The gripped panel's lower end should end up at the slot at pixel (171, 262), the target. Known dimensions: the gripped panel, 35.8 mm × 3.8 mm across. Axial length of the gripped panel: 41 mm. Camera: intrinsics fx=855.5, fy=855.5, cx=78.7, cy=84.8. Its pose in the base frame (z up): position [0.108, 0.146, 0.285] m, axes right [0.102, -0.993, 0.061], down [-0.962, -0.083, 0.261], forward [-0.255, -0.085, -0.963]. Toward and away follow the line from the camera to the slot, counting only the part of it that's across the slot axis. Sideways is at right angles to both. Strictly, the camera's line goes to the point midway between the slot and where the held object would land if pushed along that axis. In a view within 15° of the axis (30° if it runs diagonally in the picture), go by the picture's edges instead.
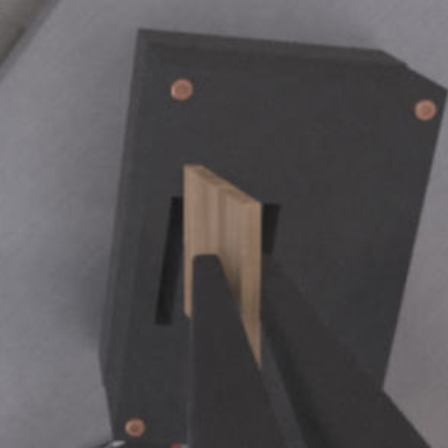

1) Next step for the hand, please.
Swing the gripped panel's rear end 8° left and 8° to the far side, pivoting on its leading end. Roll it 6° clockwise, as seen from its rear end. Move the gripped panel 7.0 mm left and 11.4 mm to the far side. Then push it straight in.

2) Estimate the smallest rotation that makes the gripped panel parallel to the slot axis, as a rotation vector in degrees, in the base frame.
[-4, -10, 0]

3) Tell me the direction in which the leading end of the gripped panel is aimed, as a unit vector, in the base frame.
[-0.18, 0.07, -0.98]
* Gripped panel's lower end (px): [192, 238]
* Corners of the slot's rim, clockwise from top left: [171, 196], [189, 197], [171, 325], [153, 324]
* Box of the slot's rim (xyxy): [153, 196, 189, 325]
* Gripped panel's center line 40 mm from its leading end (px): [249, 293]
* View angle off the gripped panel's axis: 22°
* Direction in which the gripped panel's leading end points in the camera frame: [-0.14, -0.09, 0.99]
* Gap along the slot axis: 13.8 mm
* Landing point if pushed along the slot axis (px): [182, 215]
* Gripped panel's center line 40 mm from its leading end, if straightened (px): [230, 327]
